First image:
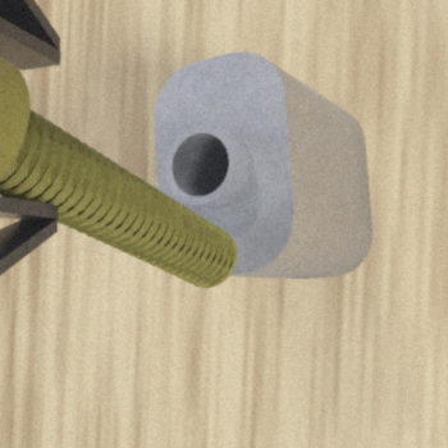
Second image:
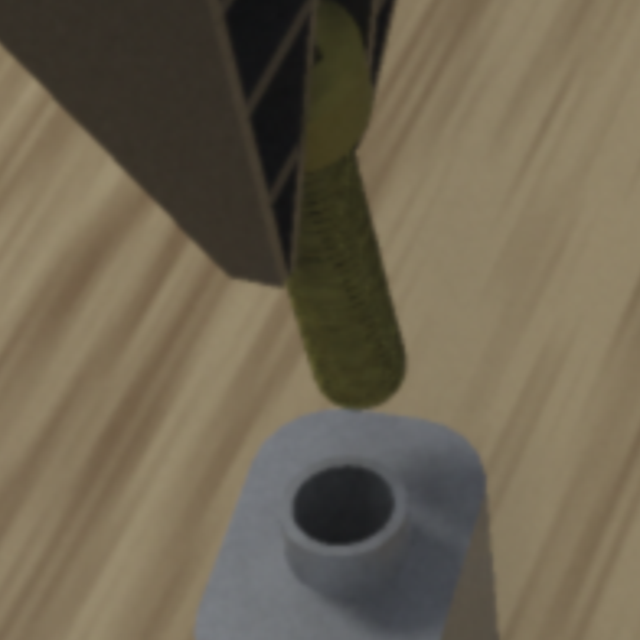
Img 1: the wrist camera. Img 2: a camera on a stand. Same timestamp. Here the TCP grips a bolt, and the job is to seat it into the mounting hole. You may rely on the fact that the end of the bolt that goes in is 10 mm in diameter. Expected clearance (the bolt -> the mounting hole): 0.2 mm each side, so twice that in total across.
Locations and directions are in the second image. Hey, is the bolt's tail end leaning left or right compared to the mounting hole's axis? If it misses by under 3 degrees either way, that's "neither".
Left
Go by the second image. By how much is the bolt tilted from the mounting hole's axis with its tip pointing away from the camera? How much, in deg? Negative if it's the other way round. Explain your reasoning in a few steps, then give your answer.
If it were straight, the bolt would be seen about 41° from end-on
It's seen about 29° from end-on
Its tail end leans 41 - 29 = 12° towards the camera, so its tip points away from the camera
So: 12
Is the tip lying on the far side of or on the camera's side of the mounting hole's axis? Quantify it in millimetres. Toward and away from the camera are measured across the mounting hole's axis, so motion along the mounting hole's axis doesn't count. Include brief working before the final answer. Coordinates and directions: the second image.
The second image: tip at x=360, y=371, mounting hole at x=343, y=505
The first image: tip at x=210, y=258, mounting hole at x=199, y=164
Let g be the gap along the axis, d the offset away from the second image's camera, and s the offset to the right in the second image
s ≈ 3.5 mm
In the second image it looks 13.7 mm out along the axis: 0.62 g + 0.79 d - 0.01 s = 13.7
In the first image it looks -5.9 mm out along the axis: 0.49 g - 0.61 d + 0.63 s = -5.9
Solving: g = 2.6 mm, d = 15.4 mm
So: 15.4 mm to the far side
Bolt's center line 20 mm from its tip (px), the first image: x=142, y=221
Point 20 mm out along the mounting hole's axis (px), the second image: x=326, y=379
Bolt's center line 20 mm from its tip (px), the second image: x=335, y=278
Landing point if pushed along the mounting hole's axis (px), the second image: x=362, y=386
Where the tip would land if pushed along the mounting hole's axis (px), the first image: x=217, y=259
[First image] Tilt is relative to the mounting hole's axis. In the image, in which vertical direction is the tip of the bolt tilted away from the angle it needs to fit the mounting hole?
Down
